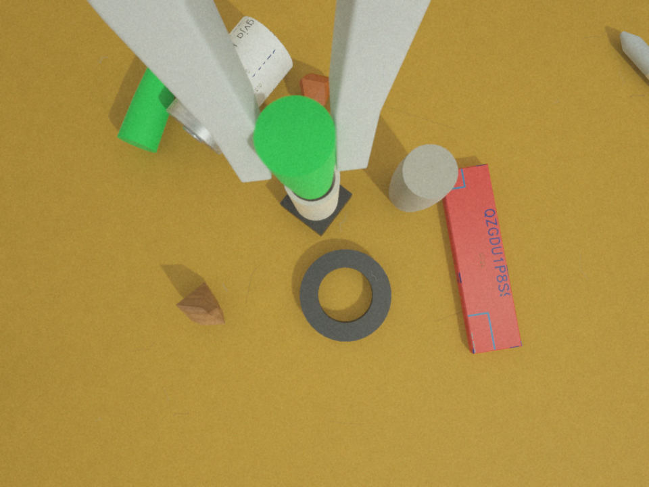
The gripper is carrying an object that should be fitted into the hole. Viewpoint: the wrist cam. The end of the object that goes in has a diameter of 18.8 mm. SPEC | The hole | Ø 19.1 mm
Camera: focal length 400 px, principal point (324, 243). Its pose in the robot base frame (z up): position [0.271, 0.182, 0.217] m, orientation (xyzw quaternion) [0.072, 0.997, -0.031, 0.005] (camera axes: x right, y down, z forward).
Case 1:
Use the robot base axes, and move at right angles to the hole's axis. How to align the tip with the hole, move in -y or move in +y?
-y
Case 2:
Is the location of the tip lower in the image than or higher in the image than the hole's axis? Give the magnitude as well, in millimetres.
Lower, 4 mm
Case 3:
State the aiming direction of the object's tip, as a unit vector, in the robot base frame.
[-0.04, 0.00, -1.00]
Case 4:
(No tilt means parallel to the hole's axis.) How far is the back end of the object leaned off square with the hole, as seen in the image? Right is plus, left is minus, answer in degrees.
-2°
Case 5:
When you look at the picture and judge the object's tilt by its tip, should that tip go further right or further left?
The tip should go further left.
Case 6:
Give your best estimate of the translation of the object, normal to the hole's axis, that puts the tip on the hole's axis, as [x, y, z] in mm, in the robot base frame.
[-0.1, -3.7, 0.0]
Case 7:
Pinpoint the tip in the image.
(310, 177)
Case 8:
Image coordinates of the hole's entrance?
(311, 177)
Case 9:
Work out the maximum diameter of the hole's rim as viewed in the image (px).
48 px
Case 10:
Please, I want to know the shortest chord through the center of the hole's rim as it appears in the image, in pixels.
47 px
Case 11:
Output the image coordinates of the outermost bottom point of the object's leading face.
(310, 199)
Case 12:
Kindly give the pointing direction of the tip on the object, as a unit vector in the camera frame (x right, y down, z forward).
[0.05, 0.05, 1.00]
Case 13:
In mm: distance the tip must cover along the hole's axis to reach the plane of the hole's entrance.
Unclear from nearly end-on: roughly 12 to 29 mm. A look from the side would settle it.
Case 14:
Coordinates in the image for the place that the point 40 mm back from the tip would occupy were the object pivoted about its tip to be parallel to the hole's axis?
(302, 141)
